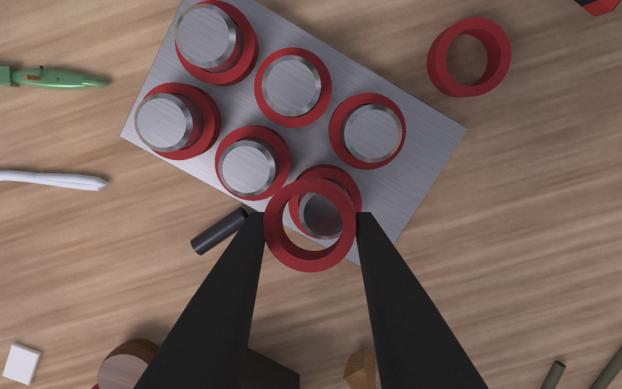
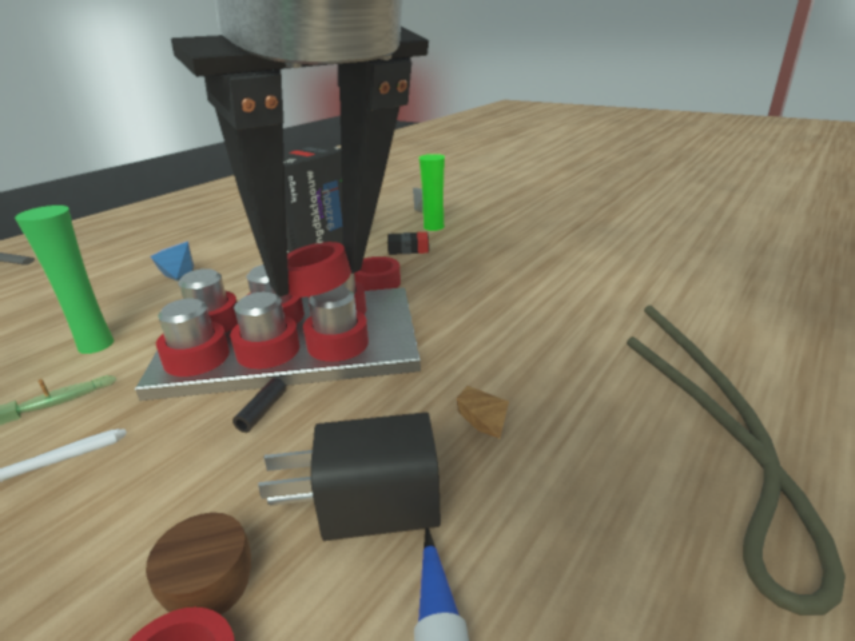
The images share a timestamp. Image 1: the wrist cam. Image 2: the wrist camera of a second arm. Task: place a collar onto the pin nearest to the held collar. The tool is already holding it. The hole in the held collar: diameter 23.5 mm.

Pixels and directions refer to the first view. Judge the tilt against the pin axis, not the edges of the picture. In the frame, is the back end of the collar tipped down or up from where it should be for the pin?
up
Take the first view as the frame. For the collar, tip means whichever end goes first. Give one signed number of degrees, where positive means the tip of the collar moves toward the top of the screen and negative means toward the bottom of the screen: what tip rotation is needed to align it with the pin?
6
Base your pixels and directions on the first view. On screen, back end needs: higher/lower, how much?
Lower, 6°
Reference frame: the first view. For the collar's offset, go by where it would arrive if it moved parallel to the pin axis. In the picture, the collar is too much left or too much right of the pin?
Too much left
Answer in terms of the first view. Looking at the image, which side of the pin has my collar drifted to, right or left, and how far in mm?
Left, 5.4 mm
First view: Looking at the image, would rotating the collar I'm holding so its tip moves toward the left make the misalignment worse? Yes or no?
No
